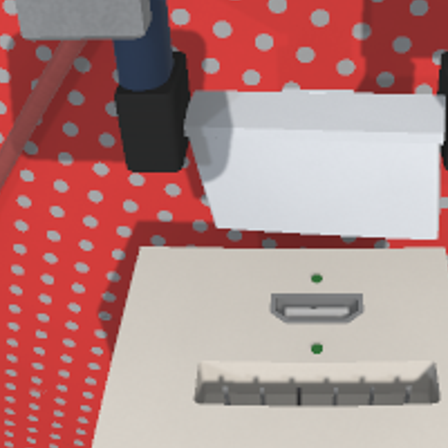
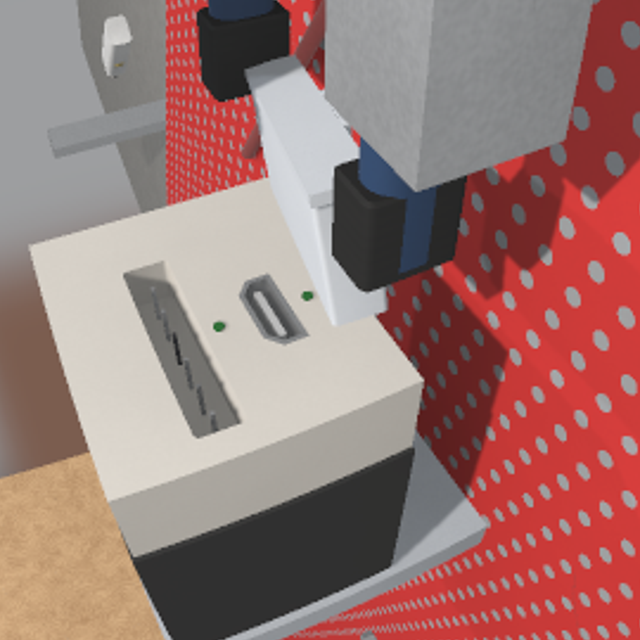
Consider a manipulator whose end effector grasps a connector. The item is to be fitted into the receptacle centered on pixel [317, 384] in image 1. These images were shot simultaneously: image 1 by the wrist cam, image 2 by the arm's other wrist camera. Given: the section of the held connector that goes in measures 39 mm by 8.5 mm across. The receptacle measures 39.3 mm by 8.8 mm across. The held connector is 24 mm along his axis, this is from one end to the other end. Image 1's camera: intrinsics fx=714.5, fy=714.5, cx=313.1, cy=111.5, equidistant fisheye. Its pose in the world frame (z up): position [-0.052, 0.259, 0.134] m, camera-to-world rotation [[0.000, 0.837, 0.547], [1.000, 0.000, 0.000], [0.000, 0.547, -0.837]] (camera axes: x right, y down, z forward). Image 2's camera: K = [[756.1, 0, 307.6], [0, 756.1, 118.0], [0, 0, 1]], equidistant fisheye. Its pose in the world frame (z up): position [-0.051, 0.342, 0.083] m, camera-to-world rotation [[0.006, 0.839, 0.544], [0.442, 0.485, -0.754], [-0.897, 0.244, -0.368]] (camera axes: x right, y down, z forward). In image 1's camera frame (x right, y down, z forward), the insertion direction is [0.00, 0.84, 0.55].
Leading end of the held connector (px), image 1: (326, 217)
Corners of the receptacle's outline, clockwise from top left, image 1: (199, 360), (435, 360), (441, 403), (193, 403)
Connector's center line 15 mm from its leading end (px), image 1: (317, 154)
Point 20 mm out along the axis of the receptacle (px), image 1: (317, 303)
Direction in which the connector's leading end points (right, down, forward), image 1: [0.11, 0.77, 0.62]
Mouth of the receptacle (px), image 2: (178, 340)
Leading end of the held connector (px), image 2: (323, 242)
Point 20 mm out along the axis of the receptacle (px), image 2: (162, 253)
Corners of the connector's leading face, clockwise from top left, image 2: (270, 187), (314, 174), (389, 311), (333, 329)
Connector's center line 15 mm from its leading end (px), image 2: (309, 165)
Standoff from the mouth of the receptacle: 13.5 mm
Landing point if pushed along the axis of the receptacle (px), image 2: (322, 299)
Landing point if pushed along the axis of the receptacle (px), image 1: (326, 271)
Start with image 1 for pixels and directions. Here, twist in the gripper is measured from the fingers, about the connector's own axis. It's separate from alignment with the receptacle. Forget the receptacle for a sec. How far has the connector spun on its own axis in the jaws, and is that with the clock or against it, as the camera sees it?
9.9 degrees with the clock
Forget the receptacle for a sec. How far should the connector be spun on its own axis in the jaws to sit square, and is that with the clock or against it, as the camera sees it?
9.9 degrees against the clock
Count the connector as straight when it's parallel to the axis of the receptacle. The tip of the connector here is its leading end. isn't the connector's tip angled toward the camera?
no
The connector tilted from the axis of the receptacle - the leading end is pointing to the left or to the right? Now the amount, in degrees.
6.4 deg right
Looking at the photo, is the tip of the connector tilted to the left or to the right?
To the right.
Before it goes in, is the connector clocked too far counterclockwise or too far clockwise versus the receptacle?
clockwise
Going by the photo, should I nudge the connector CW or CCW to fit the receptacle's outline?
Nudge it 10.2° CCW.
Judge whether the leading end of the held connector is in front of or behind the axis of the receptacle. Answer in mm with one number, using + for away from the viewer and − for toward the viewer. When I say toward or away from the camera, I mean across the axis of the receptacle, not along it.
+25.8
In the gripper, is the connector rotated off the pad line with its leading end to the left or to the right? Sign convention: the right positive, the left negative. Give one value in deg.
+6.5
